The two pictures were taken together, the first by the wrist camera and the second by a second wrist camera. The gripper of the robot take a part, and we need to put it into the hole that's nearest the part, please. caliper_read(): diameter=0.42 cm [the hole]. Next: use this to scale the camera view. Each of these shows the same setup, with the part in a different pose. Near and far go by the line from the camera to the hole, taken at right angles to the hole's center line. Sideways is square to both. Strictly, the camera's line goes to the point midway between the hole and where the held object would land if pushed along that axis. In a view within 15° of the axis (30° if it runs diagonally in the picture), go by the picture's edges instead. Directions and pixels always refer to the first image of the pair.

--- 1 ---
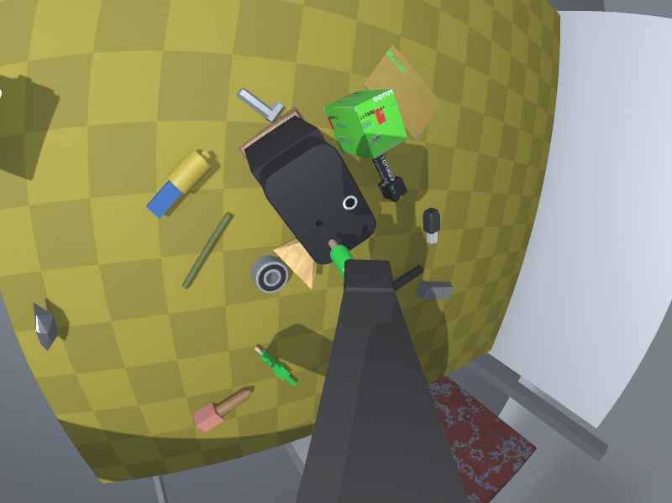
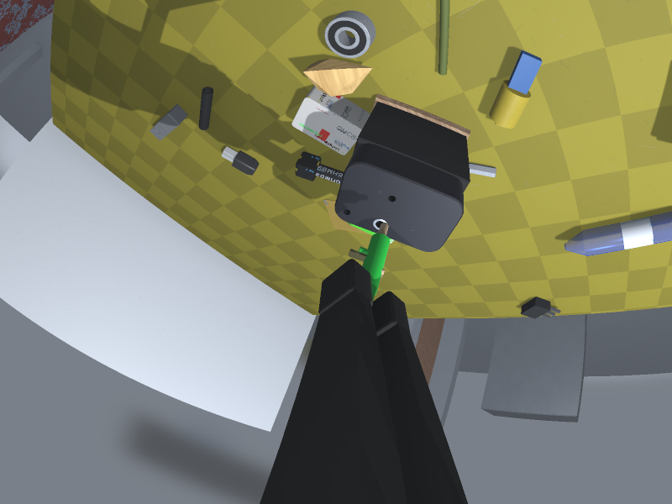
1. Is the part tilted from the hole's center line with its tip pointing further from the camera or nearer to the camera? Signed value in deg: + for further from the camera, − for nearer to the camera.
0
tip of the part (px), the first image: [331, 241]
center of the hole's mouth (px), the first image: [319, 223]
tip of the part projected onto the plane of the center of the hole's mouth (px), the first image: [319, 223]
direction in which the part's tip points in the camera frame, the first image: [-0.32, -0.50, 0.80]

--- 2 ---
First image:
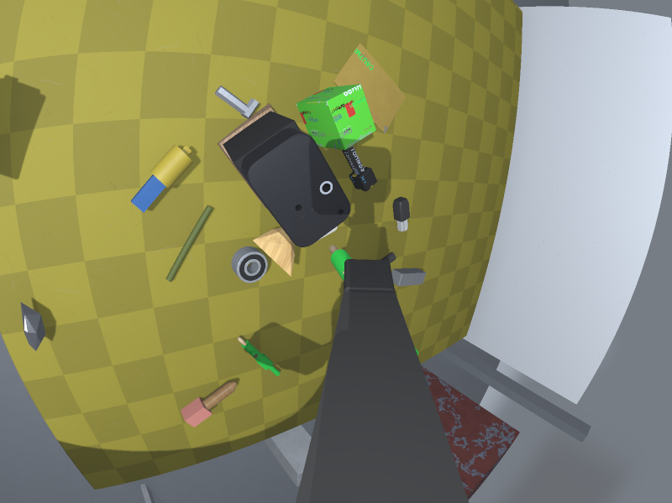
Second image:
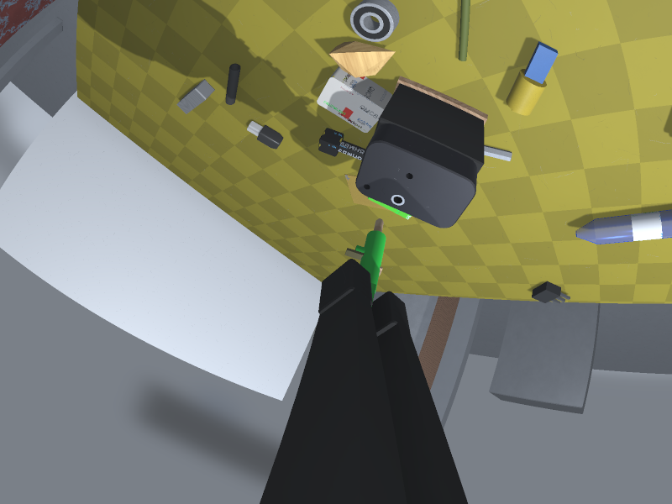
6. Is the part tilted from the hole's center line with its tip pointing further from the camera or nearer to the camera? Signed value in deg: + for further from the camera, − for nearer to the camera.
7
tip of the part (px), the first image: [332, 247]
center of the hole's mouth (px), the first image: [298, 207]
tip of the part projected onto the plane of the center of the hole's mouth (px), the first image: [304, 215]
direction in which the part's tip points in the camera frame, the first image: [-0.31, -0.45, 0.84]

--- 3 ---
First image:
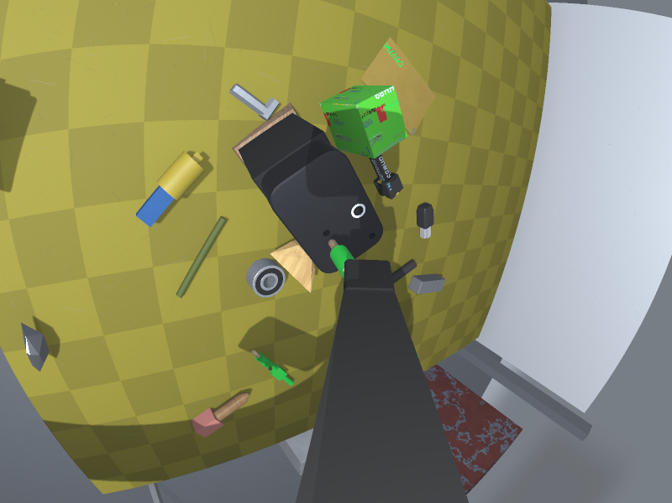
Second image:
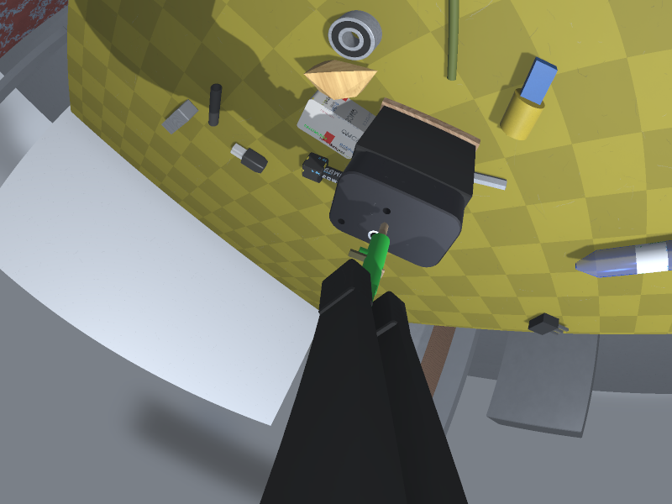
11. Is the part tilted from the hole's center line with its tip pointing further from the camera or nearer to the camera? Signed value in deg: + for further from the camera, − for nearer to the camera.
5
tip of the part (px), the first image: [331, 241]
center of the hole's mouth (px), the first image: [326, 233]
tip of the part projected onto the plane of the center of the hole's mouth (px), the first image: [323, 231]
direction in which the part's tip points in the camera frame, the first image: [-0.32, -0.50, 0.80]
